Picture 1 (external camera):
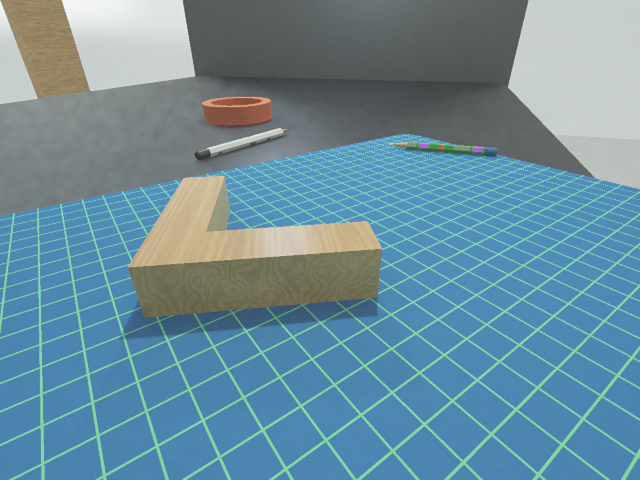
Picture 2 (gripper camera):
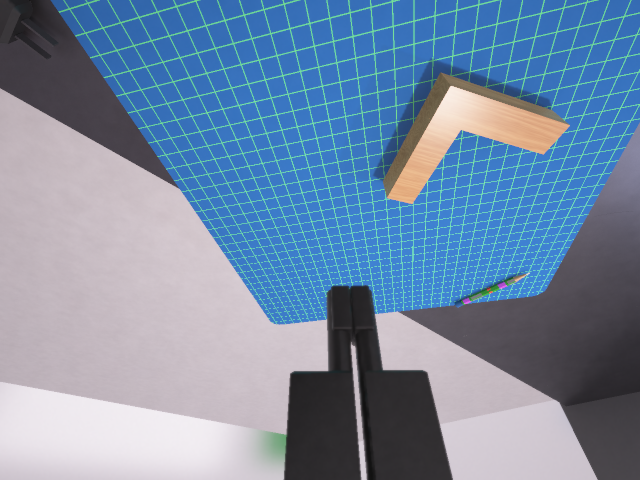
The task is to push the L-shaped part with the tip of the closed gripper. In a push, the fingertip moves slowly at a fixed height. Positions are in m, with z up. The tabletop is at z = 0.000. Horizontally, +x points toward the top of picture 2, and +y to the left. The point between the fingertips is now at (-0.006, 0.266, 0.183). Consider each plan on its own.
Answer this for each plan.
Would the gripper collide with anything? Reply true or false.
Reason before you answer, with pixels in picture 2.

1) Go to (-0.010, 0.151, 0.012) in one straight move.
Path of the gripper's tip: (348, 295) to (482, 107)
Height above the table: 0.183 m to 0.012 m
After 0.190 m, a finger hits the L-shaped part at (489, 107).
Answer: true

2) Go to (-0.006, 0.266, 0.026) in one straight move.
Path of the gripper's tip: (348, 295) to (333, 111)
Height above the table: 0.183 m to 0.026 m
Nothing is in the way.
Answer: false
